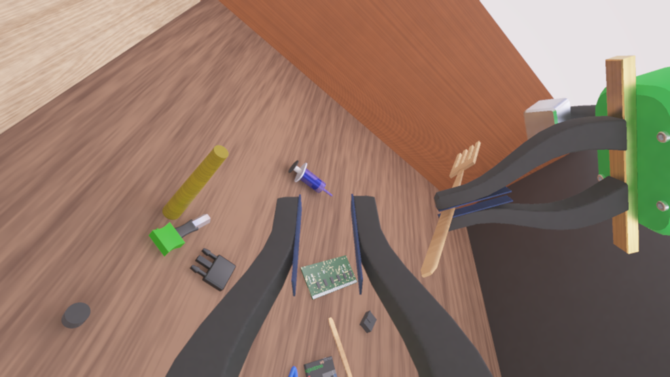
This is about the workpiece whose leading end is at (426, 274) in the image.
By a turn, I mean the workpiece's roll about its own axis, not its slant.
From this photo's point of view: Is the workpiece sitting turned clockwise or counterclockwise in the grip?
Counterclockwise
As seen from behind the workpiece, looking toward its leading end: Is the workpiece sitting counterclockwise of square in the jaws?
No
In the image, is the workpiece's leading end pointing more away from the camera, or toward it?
Toward
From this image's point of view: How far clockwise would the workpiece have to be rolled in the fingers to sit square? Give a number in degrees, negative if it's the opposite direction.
+26
